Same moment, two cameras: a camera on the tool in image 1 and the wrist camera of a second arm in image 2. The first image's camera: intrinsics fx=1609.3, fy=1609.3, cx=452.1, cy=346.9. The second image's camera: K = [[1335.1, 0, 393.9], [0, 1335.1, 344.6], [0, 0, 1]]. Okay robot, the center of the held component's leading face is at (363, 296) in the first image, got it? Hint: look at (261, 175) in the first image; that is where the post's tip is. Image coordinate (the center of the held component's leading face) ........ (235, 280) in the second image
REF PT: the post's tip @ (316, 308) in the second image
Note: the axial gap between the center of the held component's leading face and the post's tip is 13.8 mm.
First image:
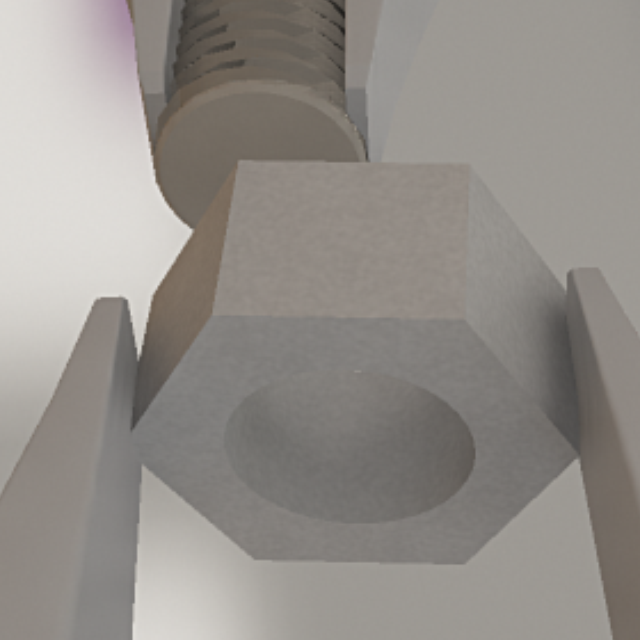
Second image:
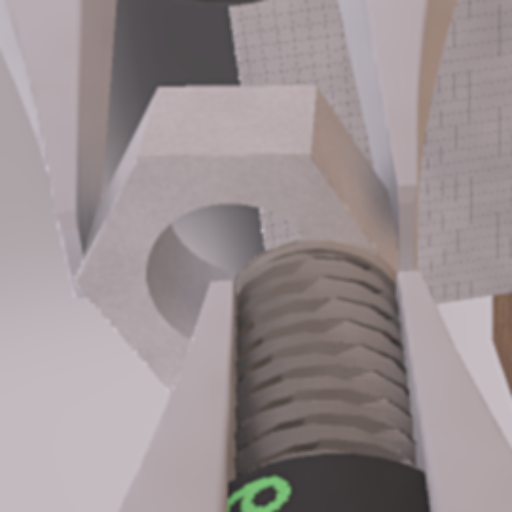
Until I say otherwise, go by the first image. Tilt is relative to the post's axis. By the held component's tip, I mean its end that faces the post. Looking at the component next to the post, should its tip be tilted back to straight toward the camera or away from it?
Its tip should be tilted back away from the camera.
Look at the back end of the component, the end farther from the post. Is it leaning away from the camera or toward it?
Away
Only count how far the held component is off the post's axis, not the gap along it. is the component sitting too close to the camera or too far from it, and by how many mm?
too far from the camera, 5 mm
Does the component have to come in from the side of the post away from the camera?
Yes
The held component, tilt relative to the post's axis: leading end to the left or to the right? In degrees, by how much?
3° right
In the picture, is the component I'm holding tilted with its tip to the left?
No
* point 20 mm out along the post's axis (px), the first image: (251, 299)
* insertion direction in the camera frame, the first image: [-0.04, -0.69, 0.72]
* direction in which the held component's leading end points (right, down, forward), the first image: [0.03, -0.75, 0.66]
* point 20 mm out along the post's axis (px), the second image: (311, 216)
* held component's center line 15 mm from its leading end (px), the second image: (244, 223)
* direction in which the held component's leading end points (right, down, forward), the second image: [0.01, 0.59, -0.81]
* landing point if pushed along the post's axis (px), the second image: (234, 347)
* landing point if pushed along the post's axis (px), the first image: (363, 213)
